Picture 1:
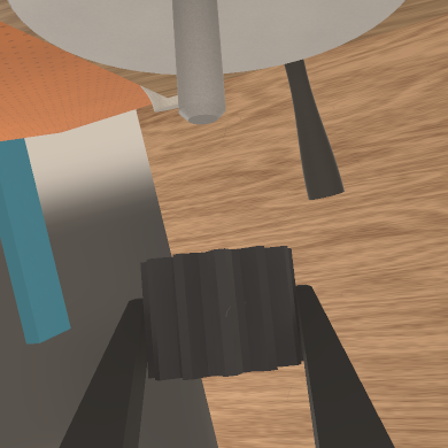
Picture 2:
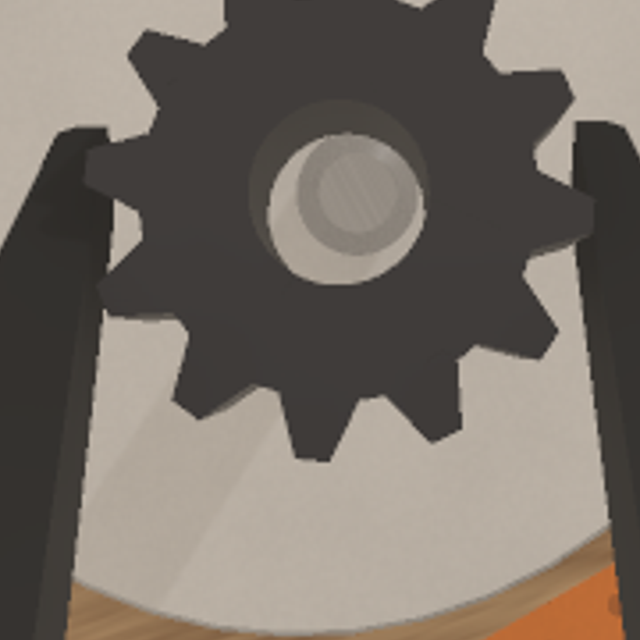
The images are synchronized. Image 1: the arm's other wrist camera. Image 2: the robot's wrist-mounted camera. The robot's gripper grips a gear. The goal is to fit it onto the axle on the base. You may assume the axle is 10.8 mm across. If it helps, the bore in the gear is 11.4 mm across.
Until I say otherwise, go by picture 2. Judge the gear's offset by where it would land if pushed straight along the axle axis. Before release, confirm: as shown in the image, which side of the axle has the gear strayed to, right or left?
Left
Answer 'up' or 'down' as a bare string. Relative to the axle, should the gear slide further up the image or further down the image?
up
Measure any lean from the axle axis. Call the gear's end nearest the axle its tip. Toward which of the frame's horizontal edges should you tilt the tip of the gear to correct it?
Toward the top edge
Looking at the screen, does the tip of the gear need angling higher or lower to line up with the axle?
Higher
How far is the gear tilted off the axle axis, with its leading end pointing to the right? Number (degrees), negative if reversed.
1
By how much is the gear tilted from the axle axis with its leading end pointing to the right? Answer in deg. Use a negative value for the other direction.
1
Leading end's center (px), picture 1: (216, 255)
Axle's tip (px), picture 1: (202, 119)
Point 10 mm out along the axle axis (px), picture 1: (205, 161)
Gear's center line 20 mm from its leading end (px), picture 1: (225, 352)
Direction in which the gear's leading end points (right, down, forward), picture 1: [-0.10, -0.97, 0.22]
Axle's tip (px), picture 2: (357, 192)
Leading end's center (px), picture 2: (346, 213)
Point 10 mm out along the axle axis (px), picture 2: (357, 192)
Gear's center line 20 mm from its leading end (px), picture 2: (340, 194)
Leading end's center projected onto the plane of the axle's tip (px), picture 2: (347, 210)
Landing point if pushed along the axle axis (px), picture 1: (206, 117)
